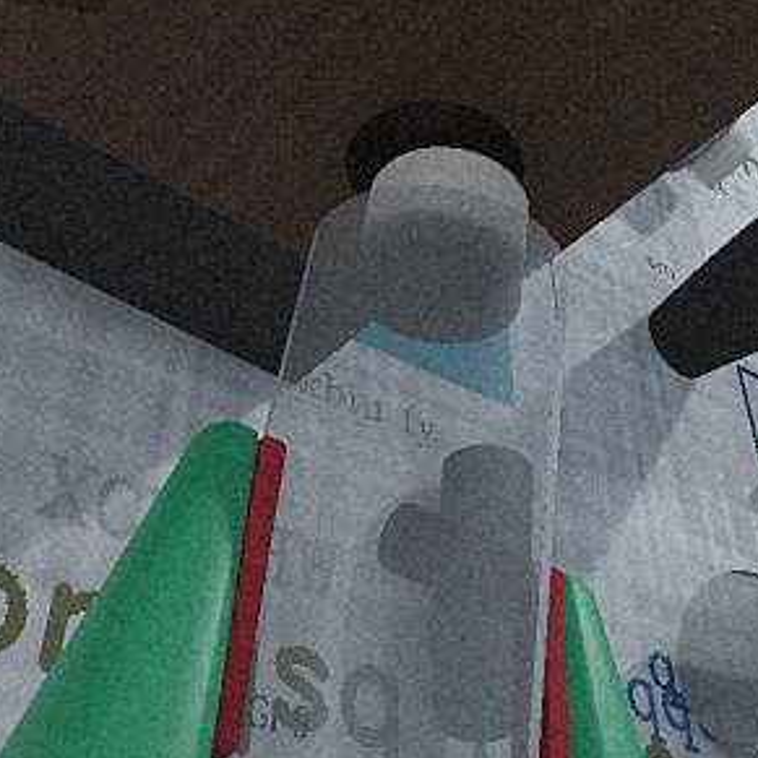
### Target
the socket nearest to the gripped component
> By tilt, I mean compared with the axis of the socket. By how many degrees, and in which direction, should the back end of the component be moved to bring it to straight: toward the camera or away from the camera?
6°, toward the camera

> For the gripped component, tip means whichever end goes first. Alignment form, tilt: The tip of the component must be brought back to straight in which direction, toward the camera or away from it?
The tip must be brought back 6° away from the camera.

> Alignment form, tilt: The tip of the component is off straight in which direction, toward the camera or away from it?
The tip is off straight by 6° toward the camera.

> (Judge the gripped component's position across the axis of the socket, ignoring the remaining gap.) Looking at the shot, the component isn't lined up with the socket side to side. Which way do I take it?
Left

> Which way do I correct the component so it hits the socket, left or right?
left

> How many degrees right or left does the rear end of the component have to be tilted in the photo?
5° right.

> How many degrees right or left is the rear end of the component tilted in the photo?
5° left.

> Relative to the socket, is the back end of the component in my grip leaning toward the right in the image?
No

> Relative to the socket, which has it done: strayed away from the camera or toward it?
away

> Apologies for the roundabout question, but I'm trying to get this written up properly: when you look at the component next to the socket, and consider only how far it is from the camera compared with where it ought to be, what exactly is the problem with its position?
It's too far from the camera
